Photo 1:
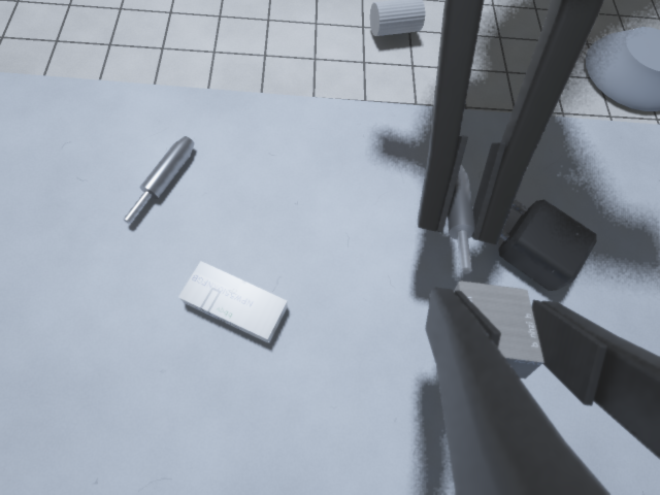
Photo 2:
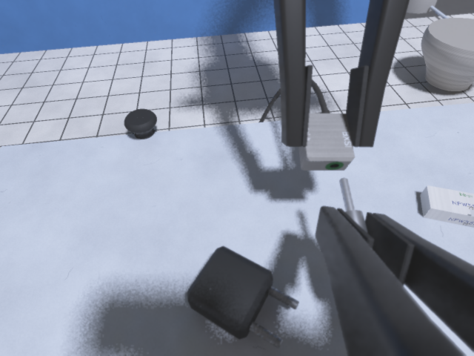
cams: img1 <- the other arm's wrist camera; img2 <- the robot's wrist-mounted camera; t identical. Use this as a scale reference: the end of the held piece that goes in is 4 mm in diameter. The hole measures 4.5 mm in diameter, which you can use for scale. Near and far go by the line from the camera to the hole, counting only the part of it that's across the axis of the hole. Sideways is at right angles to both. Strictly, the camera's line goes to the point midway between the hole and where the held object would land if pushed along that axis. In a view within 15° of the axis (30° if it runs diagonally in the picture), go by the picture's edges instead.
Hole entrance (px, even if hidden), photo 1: (476, 291)
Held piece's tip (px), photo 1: (466, 272)
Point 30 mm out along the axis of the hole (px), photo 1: (467, 227)
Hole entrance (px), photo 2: (334, 165)
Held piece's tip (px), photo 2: (343, 179)
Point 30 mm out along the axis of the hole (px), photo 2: (344, 225)
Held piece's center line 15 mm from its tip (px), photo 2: (349, 208)
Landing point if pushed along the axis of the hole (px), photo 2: (340, 165)
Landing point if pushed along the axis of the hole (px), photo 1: (468, 289)

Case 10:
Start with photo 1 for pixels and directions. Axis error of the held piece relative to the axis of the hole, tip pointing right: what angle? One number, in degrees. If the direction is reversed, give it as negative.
-1

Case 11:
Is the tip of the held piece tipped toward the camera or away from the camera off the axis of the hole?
Away

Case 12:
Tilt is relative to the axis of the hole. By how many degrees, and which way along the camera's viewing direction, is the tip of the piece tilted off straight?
4° away from the camera

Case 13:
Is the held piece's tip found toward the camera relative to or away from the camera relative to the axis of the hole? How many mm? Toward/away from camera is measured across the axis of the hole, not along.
Toward, 1.7 mm

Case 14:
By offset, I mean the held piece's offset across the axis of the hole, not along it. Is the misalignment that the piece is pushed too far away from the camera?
No

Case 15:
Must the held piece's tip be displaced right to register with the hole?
Yes

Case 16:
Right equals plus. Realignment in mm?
2.5 mm
